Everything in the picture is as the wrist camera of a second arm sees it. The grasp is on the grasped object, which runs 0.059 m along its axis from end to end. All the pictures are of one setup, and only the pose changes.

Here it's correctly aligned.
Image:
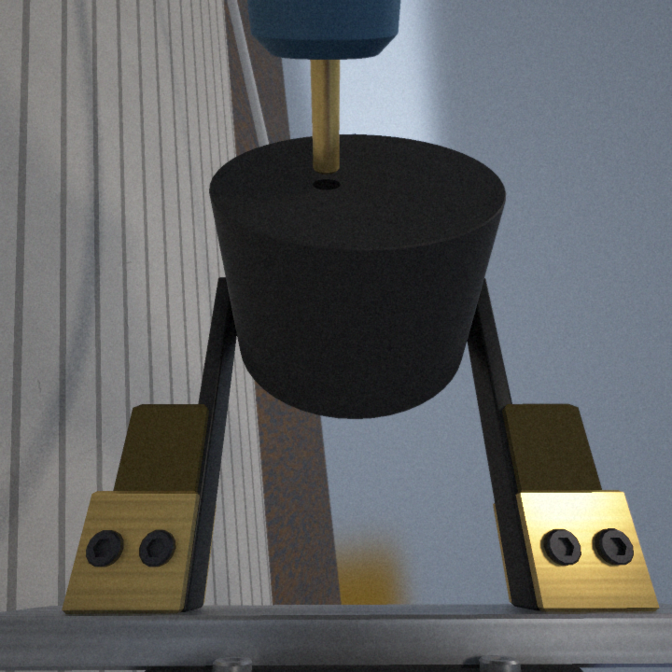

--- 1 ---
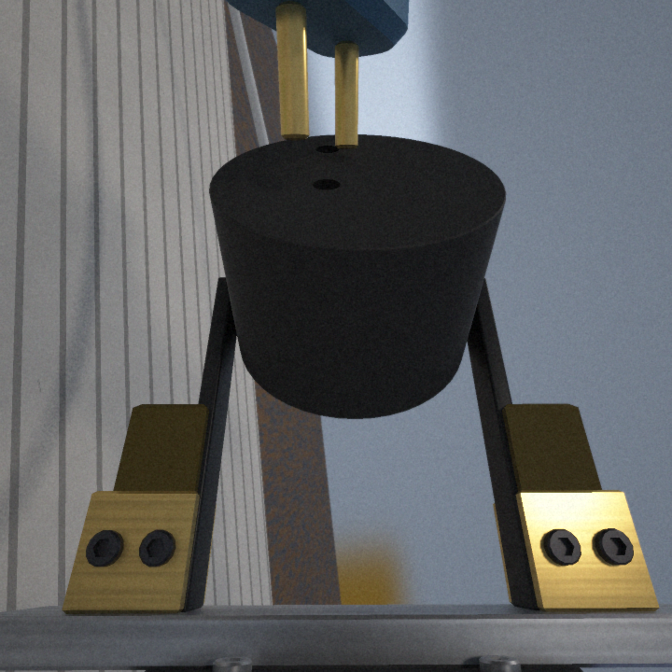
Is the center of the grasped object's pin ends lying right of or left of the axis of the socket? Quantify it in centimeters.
left, 0.1 cm

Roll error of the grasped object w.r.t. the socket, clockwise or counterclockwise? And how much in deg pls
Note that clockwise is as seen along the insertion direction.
clockwise, 26°

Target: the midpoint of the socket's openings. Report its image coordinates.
(327, 165)

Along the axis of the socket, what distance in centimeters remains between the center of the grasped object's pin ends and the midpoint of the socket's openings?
0.5 cm

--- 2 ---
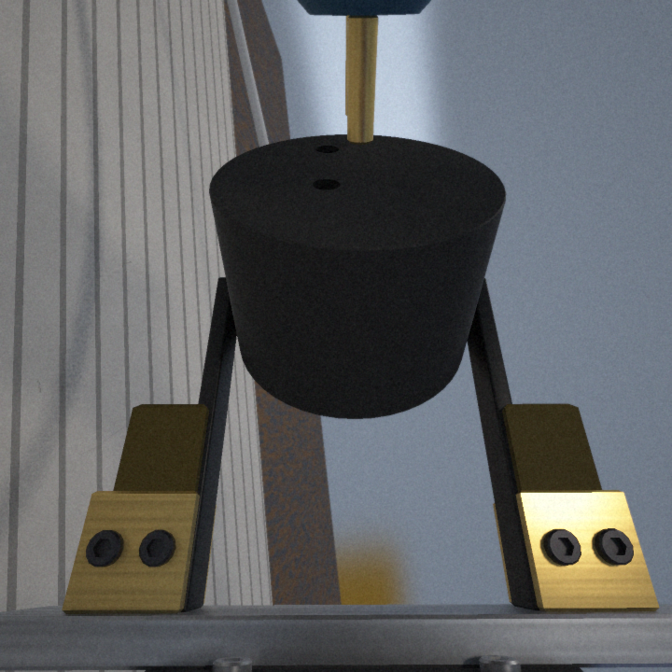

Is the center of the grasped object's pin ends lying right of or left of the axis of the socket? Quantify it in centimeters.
right, 0.6 cm

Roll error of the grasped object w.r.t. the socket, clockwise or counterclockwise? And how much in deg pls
0°

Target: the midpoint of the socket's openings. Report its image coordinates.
(327, 165)

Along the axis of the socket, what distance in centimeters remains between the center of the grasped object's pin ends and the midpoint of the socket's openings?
0.6 cm

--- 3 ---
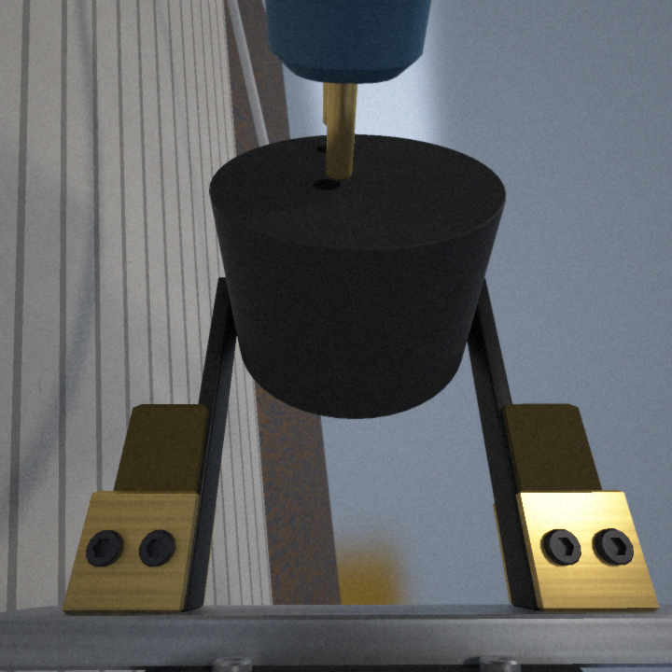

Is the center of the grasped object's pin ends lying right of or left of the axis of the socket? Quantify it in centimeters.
right, 0.2 cm

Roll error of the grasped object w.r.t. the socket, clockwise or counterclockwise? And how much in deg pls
counterclockwise, 3°

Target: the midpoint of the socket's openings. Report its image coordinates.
(327, 165)

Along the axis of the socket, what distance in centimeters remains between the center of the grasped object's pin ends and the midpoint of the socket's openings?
0.4 cm

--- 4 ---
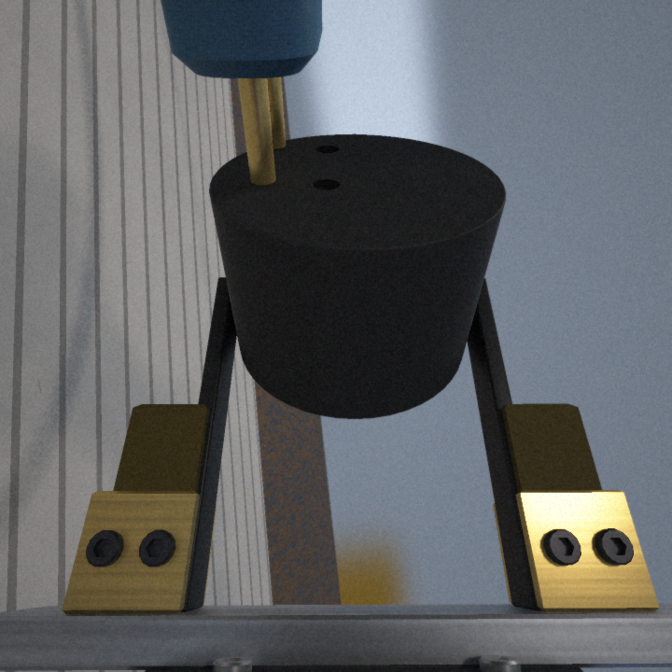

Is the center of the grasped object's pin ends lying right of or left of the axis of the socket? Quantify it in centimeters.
left, 1.1 cm

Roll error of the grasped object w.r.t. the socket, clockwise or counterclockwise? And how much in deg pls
0°

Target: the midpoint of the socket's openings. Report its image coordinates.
(327, 165)

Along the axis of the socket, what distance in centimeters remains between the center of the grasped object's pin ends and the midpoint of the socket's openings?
0.0 cm

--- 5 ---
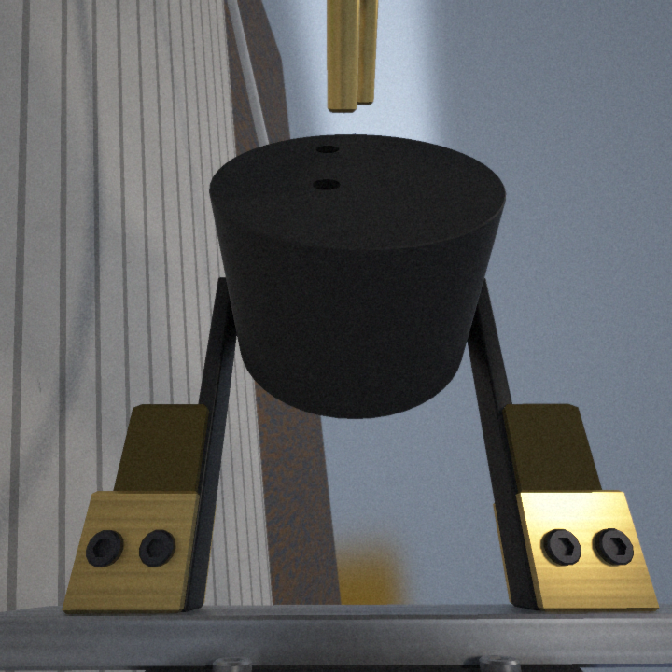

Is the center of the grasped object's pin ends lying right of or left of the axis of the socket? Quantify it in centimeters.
right, 0.5 cm

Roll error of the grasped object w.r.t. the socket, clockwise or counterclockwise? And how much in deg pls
clockwise, 12°

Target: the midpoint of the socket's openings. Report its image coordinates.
(327, 165)

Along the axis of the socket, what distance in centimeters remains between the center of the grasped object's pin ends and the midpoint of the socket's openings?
1.1 cm

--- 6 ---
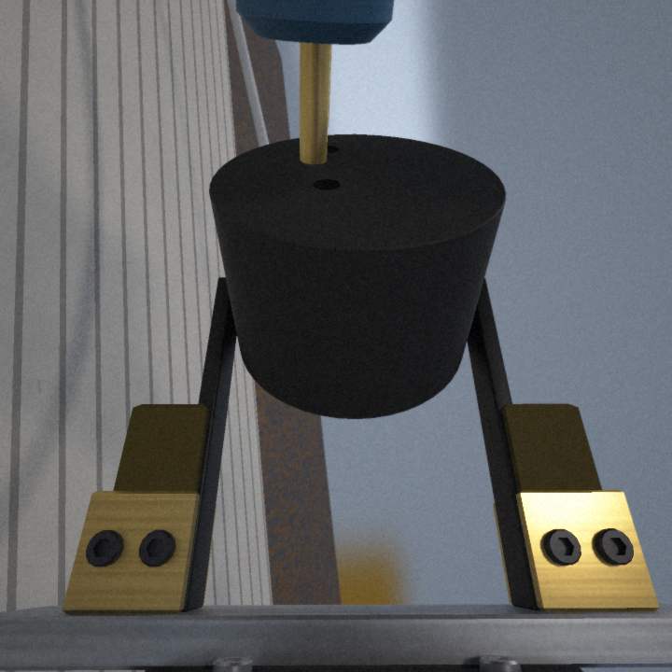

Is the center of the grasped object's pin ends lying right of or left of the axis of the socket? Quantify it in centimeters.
left, 0.2 cm

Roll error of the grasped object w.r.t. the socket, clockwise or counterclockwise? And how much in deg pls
clockwise, 1°

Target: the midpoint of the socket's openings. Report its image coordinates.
(327, 165)

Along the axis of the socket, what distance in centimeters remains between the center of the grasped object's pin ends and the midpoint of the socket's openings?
0.4 cm

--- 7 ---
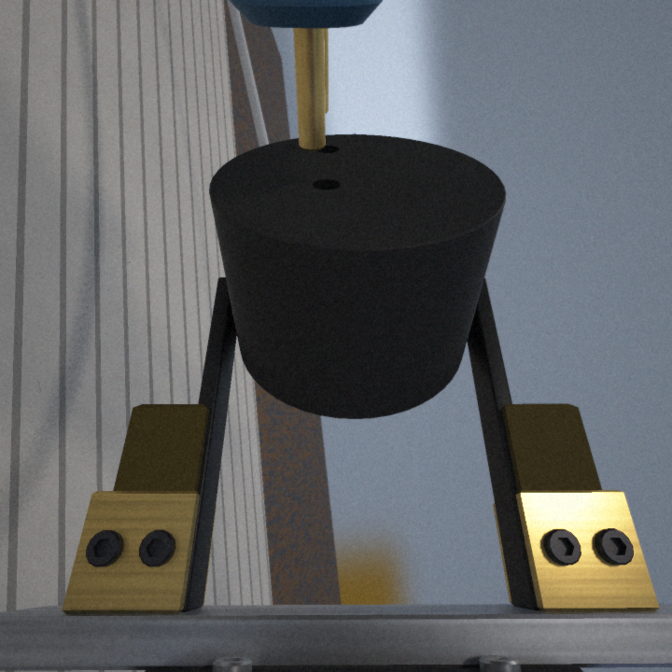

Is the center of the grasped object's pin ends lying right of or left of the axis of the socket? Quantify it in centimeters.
left, 0.2 cm

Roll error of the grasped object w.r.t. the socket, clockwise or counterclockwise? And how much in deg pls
clockwise, 1°

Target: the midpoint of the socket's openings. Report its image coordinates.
(327, 165)

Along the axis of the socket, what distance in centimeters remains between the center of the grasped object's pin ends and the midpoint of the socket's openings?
0.6 cm
